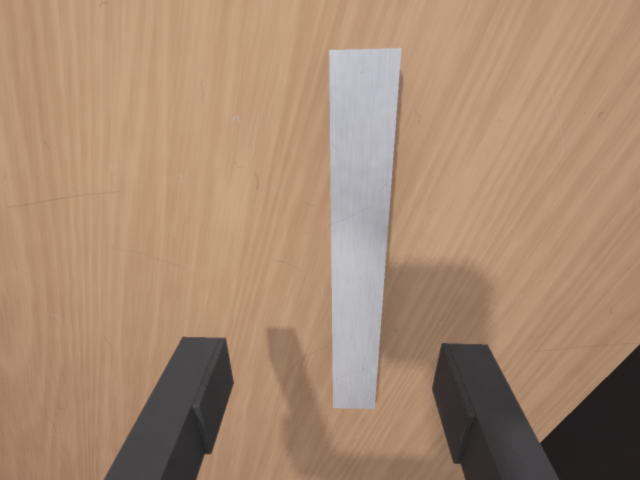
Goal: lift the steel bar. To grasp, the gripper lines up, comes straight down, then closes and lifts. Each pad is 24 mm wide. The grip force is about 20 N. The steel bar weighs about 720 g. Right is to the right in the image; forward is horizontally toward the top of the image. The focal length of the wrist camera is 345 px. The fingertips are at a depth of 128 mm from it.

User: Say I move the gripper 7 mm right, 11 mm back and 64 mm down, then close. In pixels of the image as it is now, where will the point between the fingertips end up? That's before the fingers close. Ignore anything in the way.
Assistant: (345, 286)

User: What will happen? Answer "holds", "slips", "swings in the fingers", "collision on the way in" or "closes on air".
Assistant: holds

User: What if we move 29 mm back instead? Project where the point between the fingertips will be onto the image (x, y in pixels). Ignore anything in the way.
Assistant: (330, 414)

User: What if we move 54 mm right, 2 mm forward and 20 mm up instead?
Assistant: (505, 414)

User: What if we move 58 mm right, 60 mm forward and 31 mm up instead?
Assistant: (615, 280)

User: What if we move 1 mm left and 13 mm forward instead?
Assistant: (330, 336)

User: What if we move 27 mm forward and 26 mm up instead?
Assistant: (332, 365)

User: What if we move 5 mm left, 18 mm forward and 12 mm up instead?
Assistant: (318, 352)

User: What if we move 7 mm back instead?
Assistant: (332, 377)
